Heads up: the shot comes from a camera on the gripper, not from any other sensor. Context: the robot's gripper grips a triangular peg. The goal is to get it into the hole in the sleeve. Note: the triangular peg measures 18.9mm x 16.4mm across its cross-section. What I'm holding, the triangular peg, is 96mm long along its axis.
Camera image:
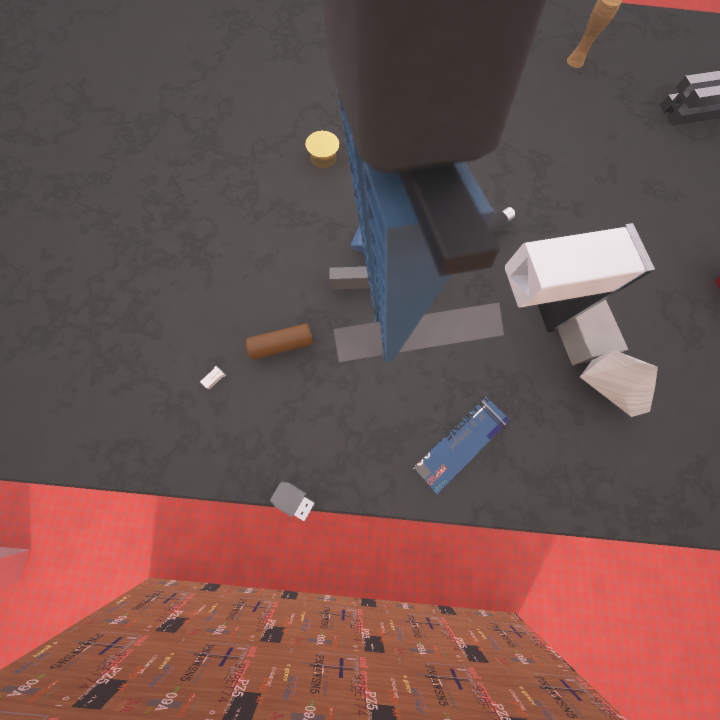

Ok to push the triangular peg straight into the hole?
Not yet. Tilt the triangular peg's back end 3.1° towards the camera, pivoting on its tip. Turn it 12.4° clockwise, as seen from its back end. Move the triangular peg 23.0 mm up in the image and 11.2 mm away from the camera. Then push it straight in.
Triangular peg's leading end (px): (497, 319)
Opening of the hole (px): (521, 276)
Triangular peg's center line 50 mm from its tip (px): (414, 333)
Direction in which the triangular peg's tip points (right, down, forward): [0.99, -0.16, 0.03]
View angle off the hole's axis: 58.4°
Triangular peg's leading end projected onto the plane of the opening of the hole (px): (536, 312)
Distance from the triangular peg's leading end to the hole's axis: 25.6 mm
